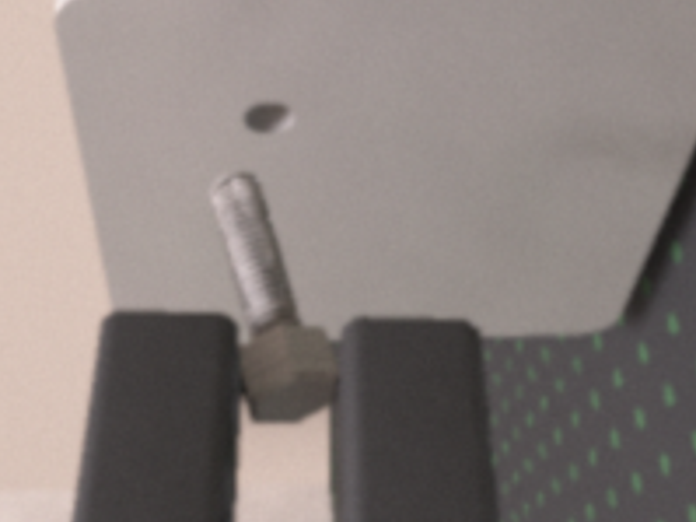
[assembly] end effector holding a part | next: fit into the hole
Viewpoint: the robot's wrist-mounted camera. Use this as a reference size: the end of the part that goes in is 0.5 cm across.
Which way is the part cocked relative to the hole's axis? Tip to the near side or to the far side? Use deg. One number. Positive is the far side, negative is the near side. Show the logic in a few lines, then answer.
If it were straight, the part would be seen about 57° from end-on
It's seen about 55° from end-on
Its rear end leans 57 - 55 = 2° to the near side, so its tip points to the far side
Final answer: 2
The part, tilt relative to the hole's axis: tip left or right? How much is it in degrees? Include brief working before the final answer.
Tip at (235, 186)
20 mm back along its center line: (288, 374)
If it were straight, that would be at (234, 387)
The difference has a component of 53.9 px right
At about 11.66 px/mm, that's 53.9 / 11.66 = 4.6 mm
Its rear end leans asin(4.6 / 20) = 13° that way, so its tip points left
Final answer: 13° left
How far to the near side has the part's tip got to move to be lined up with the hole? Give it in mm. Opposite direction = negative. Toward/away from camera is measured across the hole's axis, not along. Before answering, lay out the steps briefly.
Tip at (235, 186), hole at (268, 118)
Gap along the axis ≈ 11.5 mm
Pushed straight in, it lands at (235, 93)
Its miss has a component of 25.3 px to the near side
Scale that way ≈ 5.69 px/mm
Offset = 25.3 / 5.69 = 4.4 mm
Final answer: -4.4
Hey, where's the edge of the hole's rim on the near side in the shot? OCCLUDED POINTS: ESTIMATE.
(268, 102)
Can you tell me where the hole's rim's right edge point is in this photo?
(294, 118)
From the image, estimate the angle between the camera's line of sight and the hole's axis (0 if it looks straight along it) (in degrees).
54
